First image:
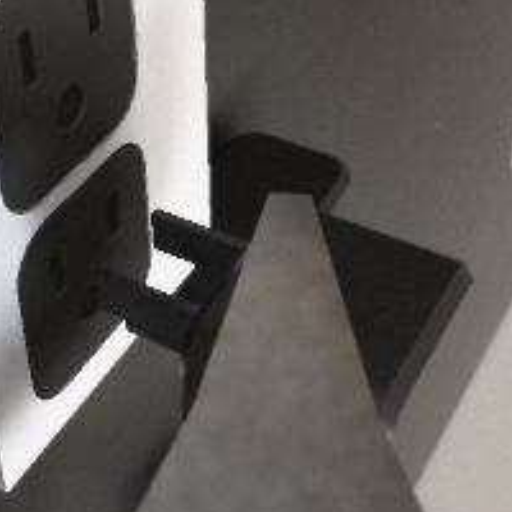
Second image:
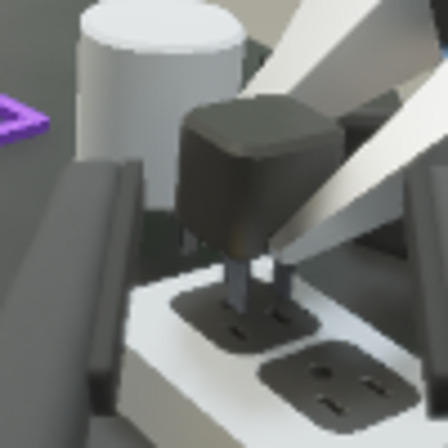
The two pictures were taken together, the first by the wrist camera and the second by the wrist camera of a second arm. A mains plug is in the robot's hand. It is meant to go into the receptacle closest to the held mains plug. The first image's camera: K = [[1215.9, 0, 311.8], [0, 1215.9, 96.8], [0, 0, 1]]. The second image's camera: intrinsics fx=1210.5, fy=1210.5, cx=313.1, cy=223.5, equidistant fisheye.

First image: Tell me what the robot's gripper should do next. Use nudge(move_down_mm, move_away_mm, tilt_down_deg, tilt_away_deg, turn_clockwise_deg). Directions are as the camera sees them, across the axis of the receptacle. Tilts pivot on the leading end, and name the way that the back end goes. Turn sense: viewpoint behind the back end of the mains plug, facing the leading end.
nudge(0.3, -0.2, 0, 0, 0)
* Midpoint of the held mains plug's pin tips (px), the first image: [129, 284]
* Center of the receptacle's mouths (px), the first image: [90, 271]
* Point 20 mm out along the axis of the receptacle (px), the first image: [218, 323]
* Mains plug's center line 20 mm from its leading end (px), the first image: [260, 337]
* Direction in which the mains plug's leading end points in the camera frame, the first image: [-0.89, -0.29, 0.35]
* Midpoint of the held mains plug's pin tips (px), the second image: [245, 291]
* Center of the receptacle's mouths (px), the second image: [244, 313]
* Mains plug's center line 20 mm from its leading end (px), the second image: [253, 215]
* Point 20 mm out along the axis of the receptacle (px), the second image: [252, 238]
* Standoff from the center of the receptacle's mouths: 6.0 mm
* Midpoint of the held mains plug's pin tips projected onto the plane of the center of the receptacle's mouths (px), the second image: [243, 313]
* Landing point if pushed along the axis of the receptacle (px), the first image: [92, 269]
